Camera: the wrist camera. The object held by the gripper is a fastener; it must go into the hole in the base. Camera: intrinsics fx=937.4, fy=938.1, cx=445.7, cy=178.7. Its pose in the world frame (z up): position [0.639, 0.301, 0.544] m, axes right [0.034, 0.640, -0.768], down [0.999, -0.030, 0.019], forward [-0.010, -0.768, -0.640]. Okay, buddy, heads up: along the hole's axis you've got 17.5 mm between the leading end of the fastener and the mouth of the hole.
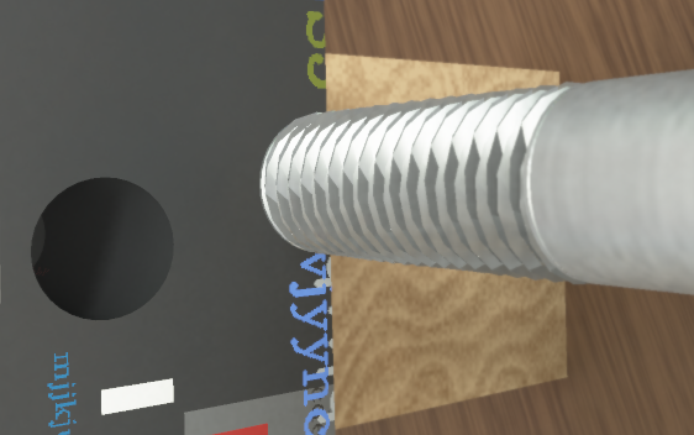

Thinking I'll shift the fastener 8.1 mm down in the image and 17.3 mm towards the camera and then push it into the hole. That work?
Yes. It's already straight, so go ahead.
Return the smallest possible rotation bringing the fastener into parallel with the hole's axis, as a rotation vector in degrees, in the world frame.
[-2, 0, 1]
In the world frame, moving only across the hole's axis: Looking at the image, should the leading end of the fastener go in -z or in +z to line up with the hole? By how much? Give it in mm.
+z, 17.8 mm
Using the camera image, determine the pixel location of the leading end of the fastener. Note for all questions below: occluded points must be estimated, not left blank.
[319, 183]
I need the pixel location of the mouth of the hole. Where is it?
[105, 248]
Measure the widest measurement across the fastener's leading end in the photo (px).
129 px
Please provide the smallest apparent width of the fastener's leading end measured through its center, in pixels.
111 px
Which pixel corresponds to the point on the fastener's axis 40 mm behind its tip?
[581, 182]
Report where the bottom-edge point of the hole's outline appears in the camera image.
[102, 320]
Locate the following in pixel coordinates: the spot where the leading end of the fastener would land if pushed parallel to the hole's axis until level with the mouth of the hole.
[245, 185]
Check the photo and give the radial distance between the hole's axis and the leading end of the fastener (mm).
19.0 mm
